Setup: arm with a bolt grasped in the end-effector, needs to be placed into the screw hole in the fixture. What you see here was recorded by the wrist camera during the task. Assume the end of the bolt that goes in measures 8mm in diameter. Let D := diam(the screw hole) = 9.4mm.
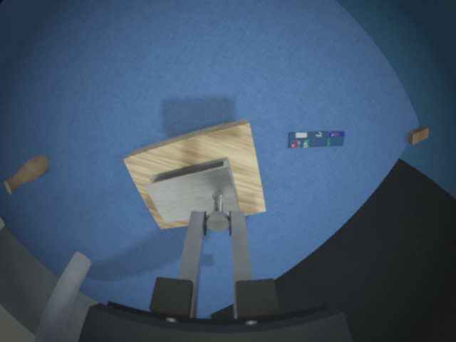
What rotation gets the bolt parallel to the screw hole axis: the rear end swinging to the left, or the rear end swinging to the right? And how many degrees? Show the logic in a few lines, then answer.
Leading end at (218, 197)
30 mm back along its center line: (217, 218)
If it were straight, that would be at (217, 217)
The difference has a component of 0.6 px to the right
At about 1.2 px/mm, that's 0.6 / 1.2 = 0.5 mm
Its rear end leans asin(0.5 / 30) = 1° that way, so its leading end points to the left
=> Left, 1°
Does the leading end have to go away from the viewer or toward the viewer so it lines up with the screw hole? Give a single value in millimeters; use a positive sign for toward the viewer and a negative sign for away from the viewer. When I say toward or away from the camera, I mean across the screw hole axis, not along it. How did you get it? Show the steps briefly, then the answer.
Leading end at (218, 197), screw hole at (217, 196)
Gap along the axis ≈ 1.3 mm
Pushed straight in, it lands at (219, 196)
Its miss has a component of 0.1 px toward the viewer
Scale that way ≈ 0.84 px/mm
Offset = 0.1 / 0.84 = 0.1 mm
=> -0.1
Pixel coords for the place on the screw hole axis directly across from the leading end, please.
(217, 197)
